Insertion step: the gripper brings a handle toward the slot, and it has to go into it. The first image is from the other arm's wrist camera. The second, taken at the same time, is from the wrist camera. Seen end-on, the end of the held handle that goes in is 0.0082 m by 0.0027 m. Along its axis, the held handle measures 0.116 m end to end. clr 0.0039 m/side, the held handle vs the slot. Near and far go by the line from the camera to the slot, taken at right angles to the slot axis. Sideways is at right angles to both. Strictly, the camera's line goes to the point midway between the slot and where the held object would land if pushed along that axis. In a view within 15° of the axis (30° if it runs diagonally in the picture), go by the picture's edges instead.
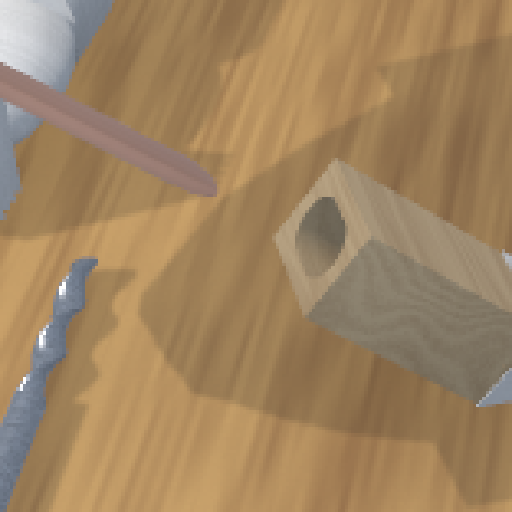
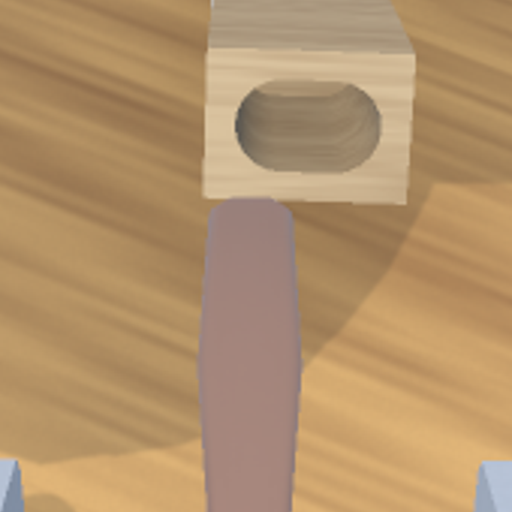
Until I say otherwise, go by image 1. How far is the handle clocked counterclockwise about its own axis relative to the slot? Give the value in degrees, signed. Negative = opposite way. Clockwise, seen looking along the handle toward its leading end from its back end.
2
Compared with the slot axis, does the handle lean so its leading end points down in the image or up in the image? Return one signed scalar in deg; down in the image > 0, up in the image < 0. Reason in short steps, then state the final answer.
Leading end at (212, 187)
30 mm back along its center line: (43, 101)
If it were straight, that would be at (46, 97)
The difference has a component of 4.6 px down in the image
At about 6.98 px/mm, that's 4.6 / 6.98 = 0.7 mm
Its back end leans asin(0.7 / 30) = 1° that way, so its leading end points up in the image
So: -1
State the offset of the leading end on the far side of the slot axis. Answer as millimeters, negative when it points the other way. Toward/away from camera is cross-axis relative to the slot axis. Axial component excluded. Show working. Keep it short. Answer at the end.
Image 1: leading end at (212, 187), slot at (320, 236)
Image 2: leading end at (250, 204), slot at (308, 126)
Let g be the gap along the axis, d the offset away from image 1's camera, and s the offset downward in image 1
s ≈ 1.1 mm
In image 1 it looks 18.2 mm out along the axis: 0.87 g + 0.5 d = 18.2
In image 2 it looks -6.7 mm across the axis (right is positive): -0.98 d + 0.2 s = -6.7
Solving: g = 16.9 mm, d = 7.1 mm
So: 7.1
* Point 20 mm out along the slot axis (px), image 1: (217, 181)
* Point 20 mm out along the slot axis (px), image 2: (315, 179)
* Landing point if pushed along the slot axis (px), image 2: (250, 157)
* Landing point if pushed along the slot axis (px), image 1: (297, 232)
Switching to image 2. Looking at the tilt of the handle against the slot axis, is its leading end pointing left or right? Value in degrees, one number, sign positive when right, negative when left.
0
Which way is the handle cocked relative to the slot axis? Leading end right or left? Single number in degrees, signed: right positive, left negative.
0
